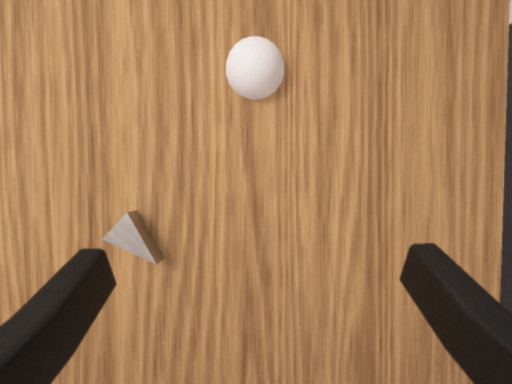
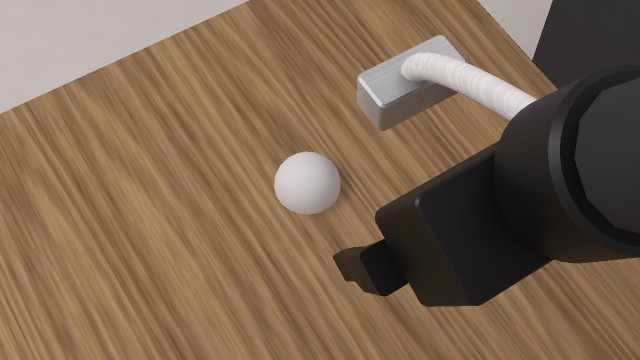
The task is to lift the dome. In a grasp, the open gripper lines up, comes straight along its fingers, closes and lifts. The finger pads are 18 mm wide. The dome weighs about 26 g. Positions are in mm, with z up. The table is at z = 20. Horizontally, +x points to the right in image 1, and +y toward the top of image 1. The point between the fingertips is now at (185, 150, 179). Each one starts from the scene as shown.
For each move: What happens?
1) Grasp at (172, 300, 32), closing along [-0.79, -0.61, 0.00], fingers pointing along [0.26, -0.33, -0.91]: It slips out of the fingers as they lift.
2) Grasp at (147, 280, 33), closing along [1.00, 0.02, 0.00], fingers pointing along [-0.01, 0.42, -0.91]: A finger hits the dome on the way in.
